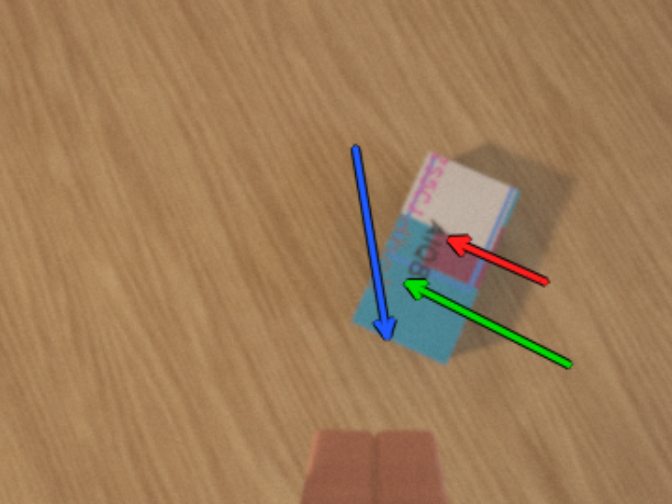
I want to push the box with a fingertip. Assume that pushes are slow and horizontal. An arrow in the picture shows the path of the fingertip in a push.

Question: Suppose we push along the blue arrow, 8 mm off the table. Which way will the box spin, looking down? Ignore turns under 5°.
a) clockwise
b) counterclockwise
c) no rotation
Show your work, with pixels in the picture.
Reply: The push goes from (355, 148) to (387, 336).
In the picture, it goes mostly down.
The center of mass is at (433, 259).
The push's line passes left of the center of mass.
Pushing down, left of the center of mass, turns it counterclockwise.
Answer: b
